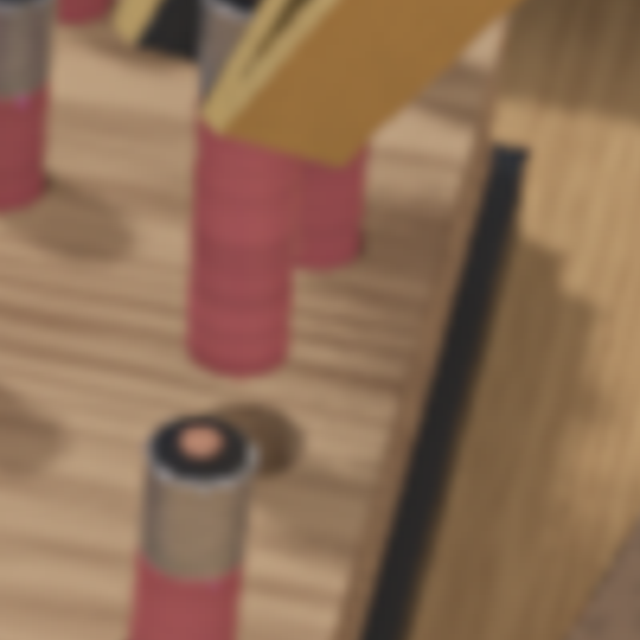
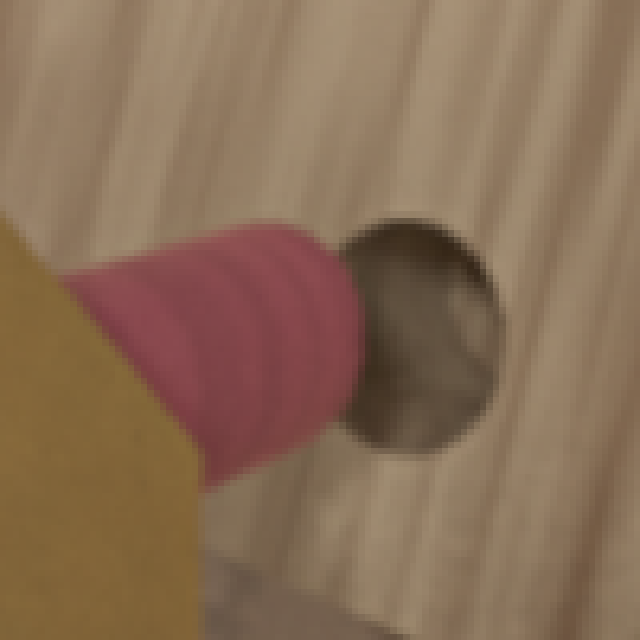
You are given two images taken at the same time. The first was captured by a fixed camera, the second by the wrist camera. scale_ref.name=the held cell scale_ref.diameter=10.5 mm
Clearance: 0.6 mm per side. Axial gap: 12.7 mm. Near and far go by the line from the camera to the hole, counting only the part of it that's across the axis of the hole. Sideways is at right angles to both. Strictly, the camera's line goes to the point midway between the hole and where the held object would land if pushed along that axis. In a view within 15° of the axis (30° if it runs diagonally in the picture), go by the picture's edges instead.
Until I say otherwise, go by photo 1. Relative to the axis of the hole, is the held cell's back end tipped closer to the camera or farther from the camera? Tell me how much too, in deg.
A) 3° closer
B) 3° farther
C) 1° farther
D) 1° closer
B
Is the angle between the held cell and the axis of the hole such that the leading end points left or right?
Right
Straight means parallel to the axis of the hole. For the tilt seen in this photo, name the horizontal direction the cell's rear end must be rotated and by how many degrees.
Right, 2°
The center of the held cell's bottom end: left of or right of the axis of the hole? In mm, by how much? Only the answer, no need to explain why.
2.0 mm left
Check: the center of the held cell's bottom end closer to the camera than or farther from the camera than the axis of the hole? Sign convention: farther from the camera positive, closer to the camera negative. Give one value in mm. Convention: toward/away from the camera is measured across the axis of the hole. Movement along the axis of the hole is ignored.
-1.5
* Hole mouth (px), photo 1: x=248, y=439
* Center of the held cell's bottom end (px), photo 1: x=236, y=350
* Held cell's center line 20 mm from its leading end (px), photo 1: x=246, y=187
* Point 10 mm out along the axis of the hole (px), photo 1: x=255, y=363
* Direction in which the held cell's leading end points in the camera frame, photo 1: [0.02, 0.83, 0.56]
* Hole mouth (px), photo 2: x=406, y=336
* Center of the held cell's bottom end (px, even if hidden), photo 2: x=268, y=336
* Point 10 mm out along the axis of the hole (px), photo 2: x=314, y=375
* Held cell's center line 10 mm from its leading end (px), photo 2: x=167, y=373
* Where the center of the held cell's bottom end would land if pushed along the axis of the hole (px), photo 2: x=387, y=290
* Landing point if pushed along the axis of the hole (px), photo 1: x=227, y=446
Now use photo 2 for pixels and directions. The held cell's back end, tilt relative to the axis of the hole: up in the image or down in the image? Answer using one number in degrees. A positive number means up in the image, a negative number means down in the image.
0
